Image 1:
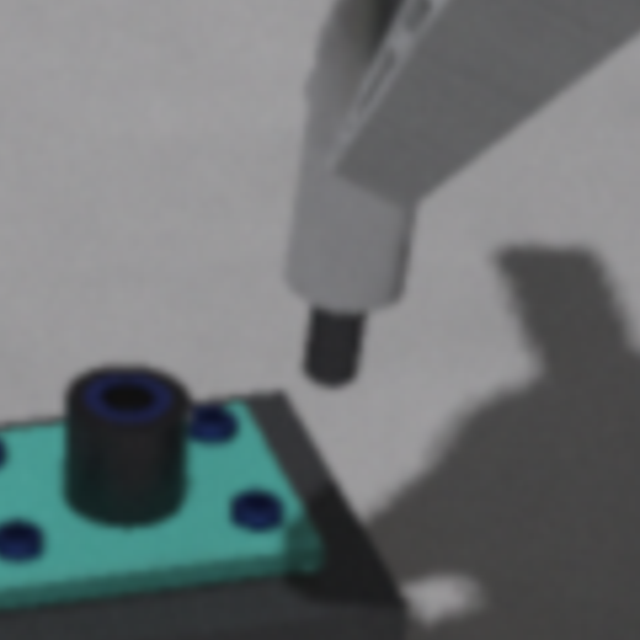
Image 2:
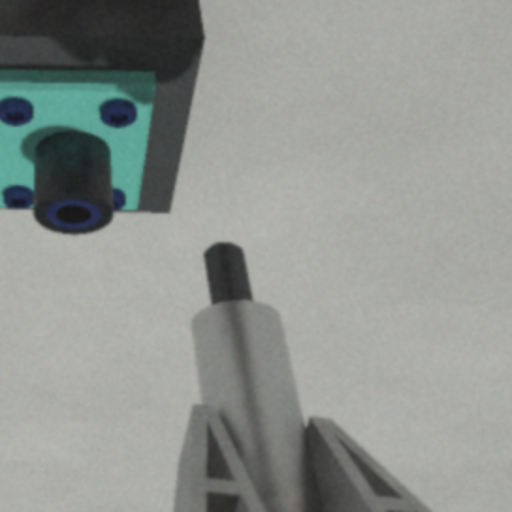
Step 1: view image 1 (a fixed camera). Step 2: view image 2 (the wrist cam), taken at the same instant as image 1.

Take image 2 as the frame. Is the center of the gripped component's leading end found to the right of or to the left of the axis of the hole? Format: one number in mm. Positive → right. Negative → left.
21.7

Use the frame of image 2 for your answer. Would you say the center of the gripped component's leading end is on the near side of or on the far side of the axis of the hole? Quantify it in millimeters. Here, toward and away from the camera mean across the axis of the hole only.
near side, 11.5 mm

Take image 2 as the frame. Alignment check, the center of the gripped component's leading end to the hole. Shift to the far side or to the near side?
far side
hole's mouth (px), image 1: x=128, y=398
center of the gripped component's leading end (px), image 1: x=328, y=377
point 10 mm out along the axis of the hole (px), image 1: x=131, y=315
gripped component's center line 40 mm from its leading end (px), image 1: x=386, y=9
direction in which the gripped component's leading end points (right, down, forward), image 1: [-0.06, 0.84, 0.54]
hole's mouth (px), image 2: x=73, y=214
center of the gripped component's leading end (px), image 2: x=222, y=249
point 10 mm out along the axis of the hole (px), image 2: x=74, y=270
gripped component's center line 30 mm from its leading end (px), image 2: x=263, y=477
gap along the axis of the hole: 13.3 mm
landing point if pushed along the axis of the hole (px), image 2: x=211, y=168
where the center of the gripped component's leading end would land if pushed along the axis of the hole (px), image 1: x=319, y=490

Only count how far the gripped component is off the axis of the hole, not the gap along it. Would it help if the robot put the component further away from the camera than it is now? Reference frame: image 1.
Yes

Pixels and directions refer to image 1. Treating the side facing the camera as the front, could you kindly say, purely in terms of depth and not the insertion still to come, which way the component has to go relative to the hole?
Toward the back
